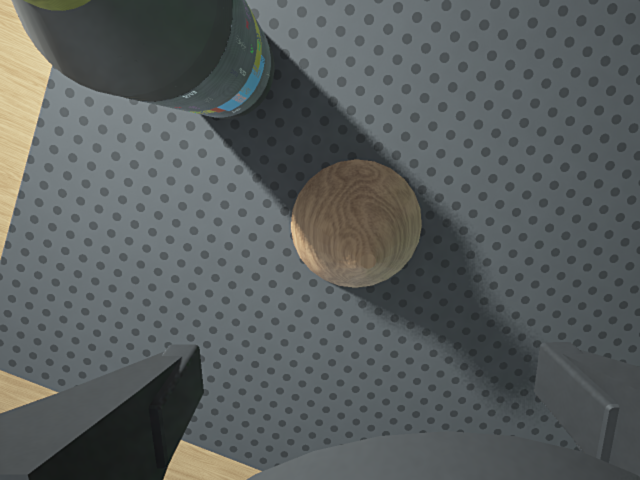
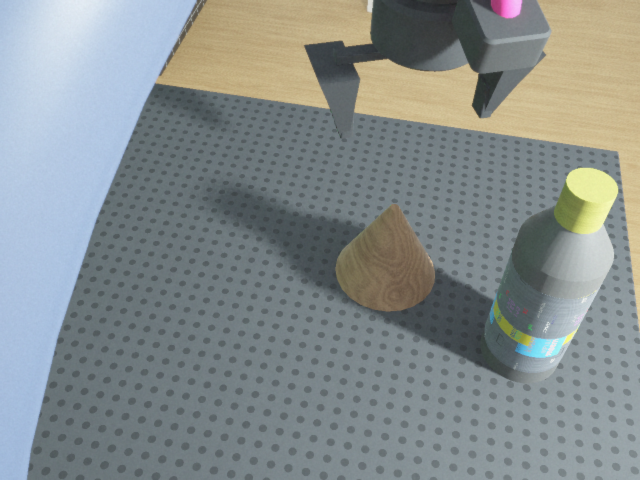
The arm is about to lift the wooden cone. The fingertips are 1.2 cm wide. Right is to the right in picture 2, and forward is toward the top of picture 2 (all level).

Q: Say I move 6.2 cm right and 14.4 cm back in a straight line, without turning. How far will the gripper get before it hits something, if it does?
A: About 7.6 cm
